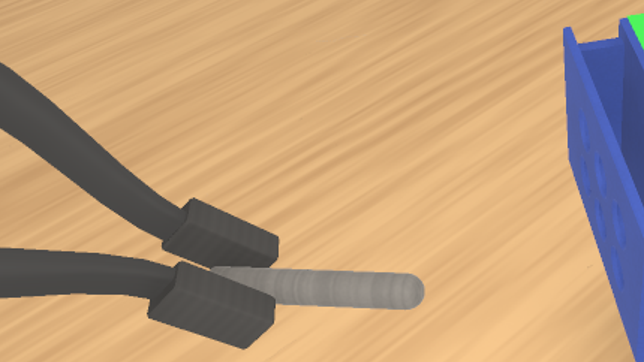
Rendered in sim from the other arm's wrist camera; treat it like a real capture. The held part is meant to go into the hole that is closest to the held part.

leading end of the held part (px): (423, 292)
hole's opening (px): (617, 268)
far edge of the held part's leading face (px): (426, 292)
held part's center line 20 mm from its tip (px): (332, 288)
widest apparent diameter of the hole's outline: 40 px
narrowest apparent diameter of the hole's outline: 7 px
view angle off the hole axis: 79.8 degrees
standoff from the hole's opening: 41.0 mm
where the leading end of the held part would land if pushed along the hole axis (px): (613, 253)
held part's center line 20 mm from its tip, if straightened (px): (326, 311)
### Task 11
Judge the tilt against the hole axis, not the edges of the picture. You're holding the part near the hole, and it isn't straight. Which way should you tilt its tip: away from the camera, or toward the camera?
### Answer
away
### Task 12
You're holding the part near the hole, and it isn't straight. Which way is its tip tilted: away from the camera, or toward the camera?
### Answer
toward
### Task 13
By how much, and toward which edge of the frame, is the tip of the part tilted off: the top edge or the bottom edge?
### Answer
13.4° toward the bottom edge
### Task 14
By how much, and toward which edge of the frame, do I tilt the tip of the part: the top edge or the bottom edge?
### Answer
13.4° toward the top edge
